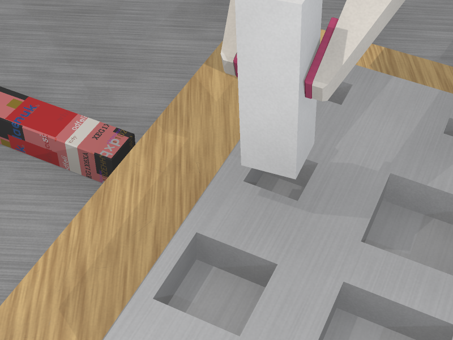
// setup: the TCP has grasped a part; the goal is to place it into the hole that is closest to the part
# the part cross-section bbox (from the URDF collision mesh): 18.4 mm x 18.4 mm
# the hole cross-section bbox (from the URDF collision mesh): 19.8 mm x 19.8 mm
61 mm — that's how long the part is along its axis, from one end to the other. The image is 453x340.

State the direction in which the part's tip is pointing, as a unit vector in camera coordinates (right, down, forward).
[0.04, 0.74, 0.68]

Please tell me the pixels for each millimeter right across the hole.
2.9

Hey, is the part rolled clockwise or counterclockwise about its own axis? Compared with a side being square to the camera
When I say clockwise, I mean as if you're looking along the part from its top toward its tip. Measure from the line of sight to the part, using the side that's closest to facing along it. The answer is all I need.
clockwise

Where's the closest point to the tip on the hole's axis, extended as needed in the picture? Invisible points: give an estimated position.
(284, 143)

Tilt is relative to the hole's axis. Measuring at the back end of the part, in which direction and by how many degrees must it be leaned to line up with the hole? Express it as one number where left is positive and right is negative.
-5°

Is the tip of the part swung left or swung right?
It's swung right.

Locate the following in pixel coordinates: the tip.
(278, 154)

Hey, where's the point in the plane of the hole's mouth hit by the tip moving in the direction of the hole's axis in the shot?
(274, 182)

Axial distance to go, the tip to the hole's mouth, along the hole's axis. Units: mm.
14 mm

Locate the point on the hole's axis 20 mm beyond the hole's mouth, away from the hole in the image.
(286, 128)

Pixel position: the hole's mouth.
(281, 172)

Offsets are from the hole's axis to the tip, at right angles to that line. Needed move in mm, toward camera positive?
-5 mm

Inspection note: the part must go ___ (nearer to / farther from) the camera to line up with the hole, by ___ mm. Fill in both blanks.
Farther from, 5 mm

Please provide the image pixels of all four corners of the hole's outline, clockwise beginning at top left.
(266, 145), (318, 163), (297, 200), (243, 181)

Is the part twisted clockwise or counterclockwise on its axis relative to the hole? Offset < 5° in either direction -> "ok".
ok

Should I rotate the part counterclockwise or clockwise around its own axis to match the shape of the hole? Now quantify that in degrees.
2° clockwise

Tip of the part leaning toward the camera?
Yes

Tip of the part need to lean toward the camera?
No
